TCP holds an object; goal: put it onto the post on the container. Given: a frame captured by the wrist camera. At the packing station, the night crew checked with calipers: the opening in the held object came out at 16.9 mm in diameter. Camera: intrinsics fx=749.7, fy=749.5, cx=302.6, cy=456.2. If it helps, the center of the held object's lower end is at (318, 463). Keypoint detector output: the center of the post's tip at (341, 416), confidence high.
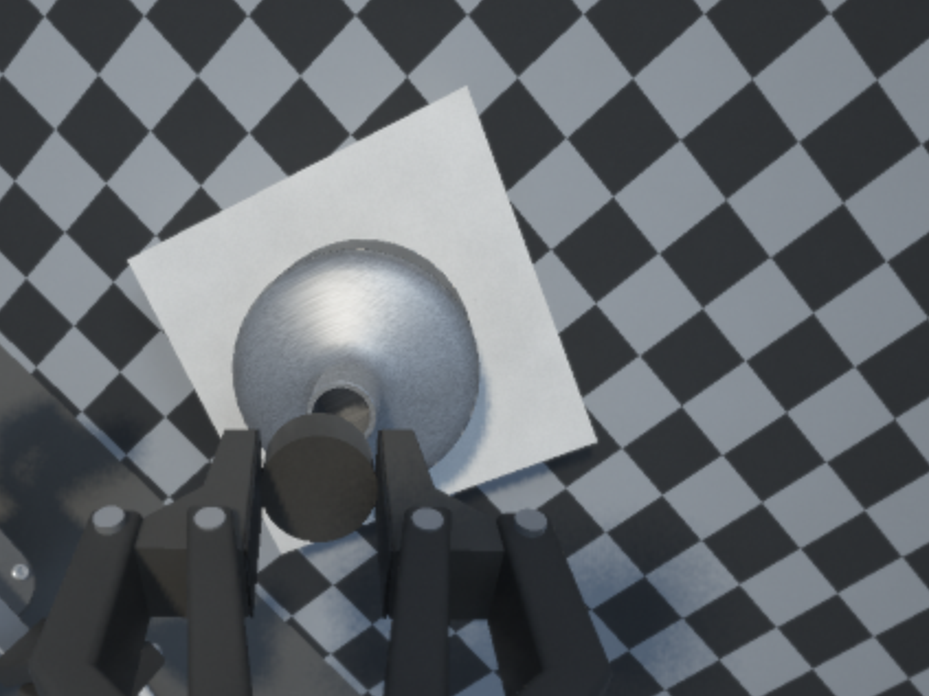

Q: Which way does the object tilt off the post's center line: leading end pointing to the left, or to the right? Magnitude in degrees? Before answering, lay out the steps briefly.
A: Leading end at (318, 463)
10 mm back along its center line: (318, 485)
If it were straight, that would be at (311, 484)
The difference has a component of 6.9 px to the right
At about 5.57 px/mm, that's 6.9 / 5.57 = 1.2 mm
Its back end leans asin(1.2 / 10) = 7° that way, so its leading end points to the left
Answer: Left, 7°
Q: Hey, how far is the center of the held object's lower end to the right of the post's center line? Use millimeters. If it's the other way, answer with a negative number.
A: -1.3
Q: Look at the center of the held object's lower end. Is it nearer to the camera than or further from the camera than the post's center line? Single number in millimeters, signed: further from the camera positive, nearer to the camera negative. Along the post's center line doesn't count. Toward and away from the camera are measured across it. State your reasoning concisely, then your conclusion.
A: Leading end at (318, 463), post at (341, 416)
Gap along the axis ≈ 24.5 mm
Pushed straight on, it lands at (332, 422)
Its miss has a component of 8.6 px further from the camera
Scale that way ≈ 4.27 px/mm
Offset = 8.6 / 4.27 = 2.0 mm
Answer: 2.0
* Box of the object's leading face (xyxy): [264, 412, 372, 511]
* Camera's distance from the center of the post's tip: 16.6 cm
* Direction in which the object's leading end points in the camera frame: [0.02, -0.38, 0.92]
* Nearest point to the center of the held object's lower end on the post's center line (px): (328, 456)
